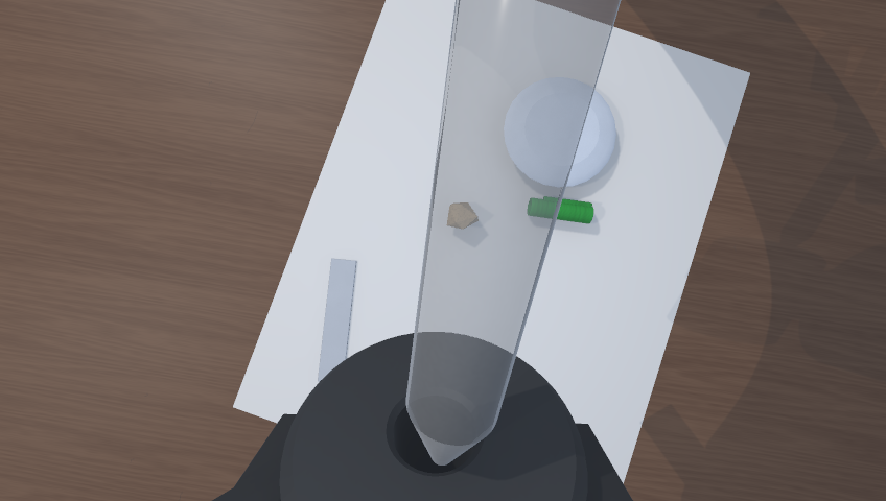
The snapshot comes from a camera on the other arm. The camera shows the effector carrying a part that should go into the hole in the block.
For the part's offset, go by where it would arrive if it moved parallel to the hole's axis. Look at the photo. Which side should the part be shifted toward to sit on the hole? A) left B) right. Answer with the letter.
A
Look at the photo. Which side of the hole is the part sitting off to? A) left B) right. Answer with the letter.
B
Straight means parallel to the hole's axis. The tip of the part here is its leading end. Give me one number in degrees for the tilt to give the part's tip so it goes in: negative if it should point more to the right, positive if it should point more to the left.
-6°
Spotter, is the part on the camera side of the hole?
Yes
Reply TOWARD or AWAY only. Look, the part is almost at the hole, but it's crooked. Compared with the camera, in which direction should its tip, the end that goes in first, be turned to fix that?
AWAY
